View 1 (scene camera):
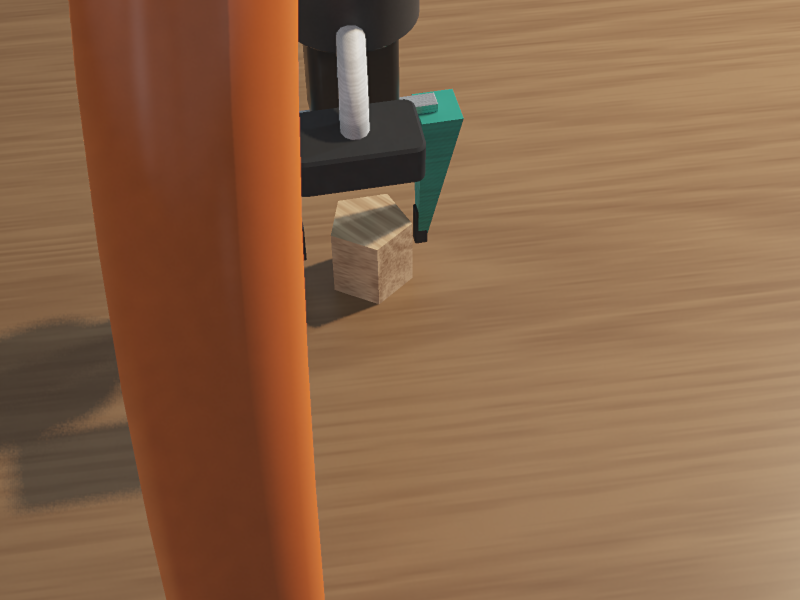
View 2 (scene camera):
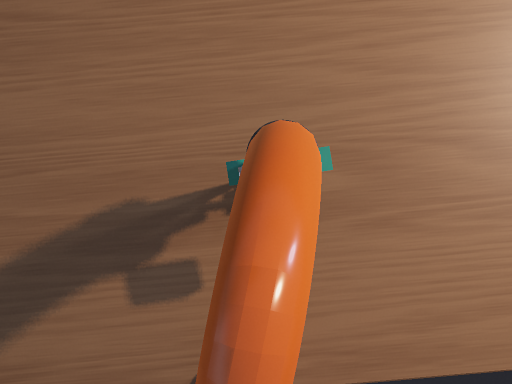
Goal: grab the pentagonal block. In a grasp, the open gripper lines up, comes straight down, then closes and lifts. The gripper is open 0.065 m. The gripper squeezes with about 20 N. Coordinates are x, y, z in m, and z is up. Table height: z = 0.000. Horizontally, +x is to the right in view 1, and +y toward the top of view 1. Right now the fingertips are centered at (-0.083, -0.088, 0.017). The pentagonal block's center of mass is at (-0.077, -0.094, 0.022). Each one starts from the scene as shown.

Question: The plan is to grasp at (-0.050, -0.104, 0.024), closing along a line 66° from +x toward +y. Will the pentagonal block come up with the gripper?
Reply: No

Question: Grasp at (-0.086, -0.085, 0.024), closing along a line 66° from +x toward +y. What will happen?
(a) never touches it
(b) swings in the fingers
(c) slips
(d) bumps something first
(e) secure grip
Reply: e

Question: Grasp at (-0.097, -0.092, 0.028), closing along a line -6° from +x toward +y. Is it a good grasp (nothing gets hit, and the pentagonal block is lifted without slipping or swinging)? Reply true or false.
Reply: false

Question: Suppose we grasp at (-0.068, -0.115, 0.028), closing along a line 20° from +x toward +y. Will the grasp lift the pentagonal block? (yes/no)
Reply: no

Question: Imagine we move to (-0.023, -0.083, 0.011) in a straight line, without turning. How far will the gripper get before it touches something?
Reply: About 0.018 m

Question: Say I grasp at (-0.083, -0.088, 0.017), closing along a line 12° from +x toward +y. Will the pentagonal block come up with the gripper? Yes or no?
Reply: Yes

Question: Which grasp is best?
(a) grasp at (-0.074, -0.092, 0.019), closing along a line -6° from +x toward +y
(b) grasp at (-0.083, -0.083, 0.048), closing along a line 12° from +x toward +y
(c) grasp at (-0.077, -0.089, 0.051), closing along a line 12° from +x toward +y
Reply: (a)

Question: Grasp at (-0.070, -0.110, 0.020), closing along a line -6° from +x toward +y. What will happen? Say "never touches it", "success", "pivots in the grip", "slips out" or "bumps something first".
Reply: success

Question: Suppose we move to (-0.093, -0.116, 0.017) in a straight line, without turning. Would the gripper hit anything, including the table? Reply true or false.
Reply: true

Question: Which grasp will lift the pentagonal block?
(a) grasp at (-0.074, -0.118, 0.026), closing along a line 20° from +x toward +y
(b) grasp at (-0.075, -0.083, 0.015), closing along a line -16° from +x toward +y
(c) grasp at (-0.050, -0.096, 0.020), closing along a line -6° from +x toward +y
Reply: (b)

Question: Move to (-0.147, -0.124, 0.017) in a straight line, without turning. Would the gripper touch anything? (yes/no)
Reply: yes
